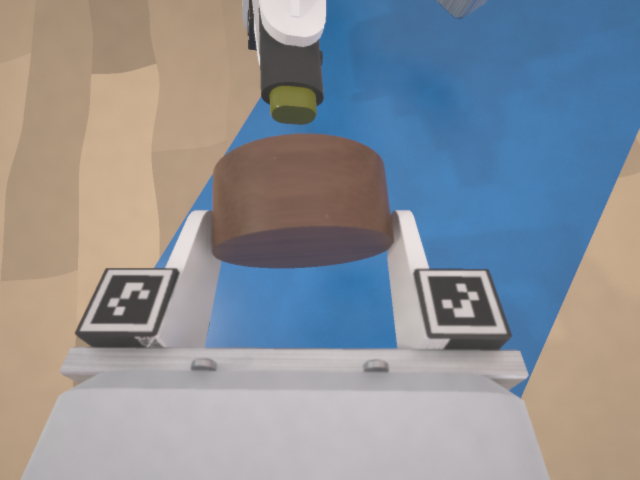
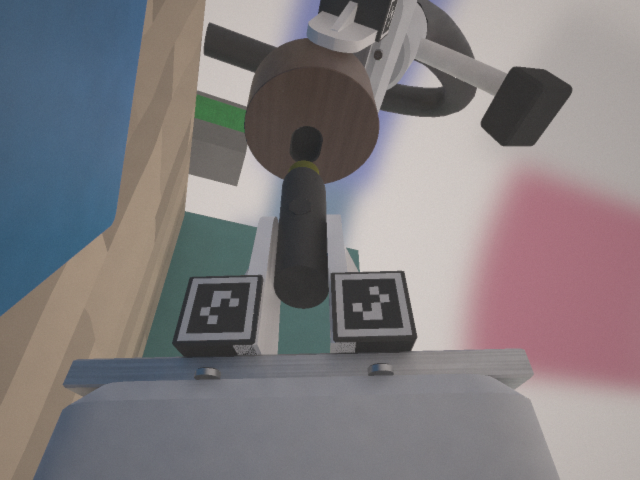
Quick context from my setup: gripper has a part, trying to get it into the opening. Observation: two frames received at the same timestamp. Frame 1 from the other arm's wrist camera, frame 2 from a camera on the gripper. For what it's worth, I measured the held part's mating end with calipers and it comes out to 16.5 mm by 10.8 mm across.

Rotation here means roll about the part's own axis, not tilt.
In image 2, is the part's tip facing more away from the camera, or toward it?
Away
